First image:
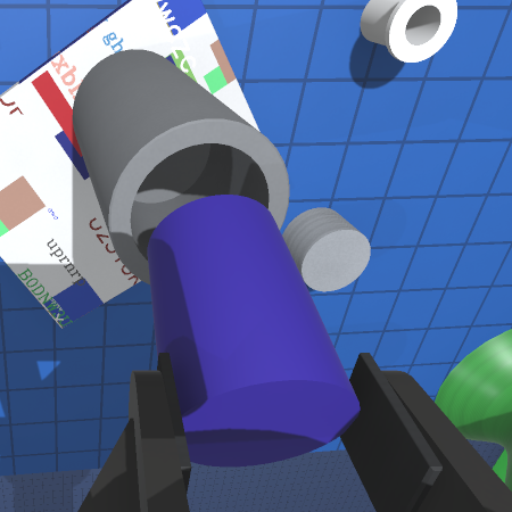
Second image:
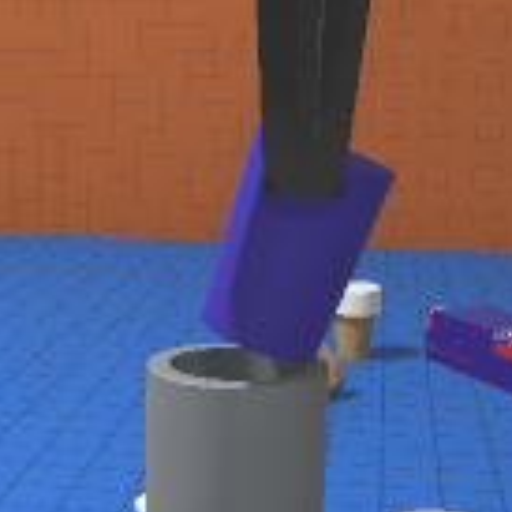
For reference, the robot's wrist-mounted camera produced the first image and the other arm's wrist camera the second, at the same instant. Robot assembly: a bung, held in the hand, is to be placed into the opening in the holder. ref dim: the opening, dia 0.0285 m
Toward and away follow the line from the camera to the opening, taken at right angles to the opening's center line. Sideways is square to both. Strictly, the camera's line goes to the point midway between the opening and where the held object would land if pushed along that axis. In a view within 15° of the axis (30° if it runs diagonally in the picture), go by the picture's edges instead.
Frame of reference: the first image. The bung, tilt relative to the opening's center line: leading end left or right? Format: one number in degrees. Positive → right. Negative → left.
13
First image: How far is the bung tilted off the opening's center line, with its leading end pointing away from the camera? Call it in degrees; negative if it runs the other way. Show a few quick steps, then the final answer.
If it were straight, the bung would be seen about 33° from end-on
It's seen about 47° from end-on
Its back end leans 47 - 33 = 14° away from the camera, so its leading end points towards the camera
So: -14
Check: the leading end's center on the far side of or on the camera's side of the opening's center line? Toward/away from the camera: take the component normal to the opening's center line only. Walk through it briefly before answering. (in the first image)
The first image: leading end at (210, 244), opening at (199, 214)
The second image: leading end at (258, 335), opening at (238, 363)
Let g be the gap along the axis, d the offset away from the first image's camera, and s the offset to the right in the first image
s ≈ -1.5 mm
In the first image it looks 6.2 mm out along the axis: 0.49 g + 0.87 d + 0.01 s = 6.2
In the second image it looks 5.9 mm out along the axis: 0.97 g + 0.12 d + 0.21 s = 5.9
Solving: g = 5.9 mm, d = 3.8 mm
So: Far side
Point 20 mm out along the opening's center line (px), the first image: (232, 260)
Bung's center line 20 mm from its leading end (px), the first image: (232, 325)
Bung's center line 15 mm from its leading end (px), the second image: (283, 267)
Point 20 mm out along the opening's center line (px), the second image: (240, 266)
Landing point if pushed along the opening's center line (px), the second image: (257, 363)
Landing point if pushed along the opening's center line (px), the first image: (202, 231)
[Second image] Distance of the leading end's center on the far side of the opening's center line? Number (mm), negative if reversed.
0.7
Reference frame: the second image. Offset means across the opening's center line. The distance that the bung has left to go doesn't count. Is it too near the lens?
No
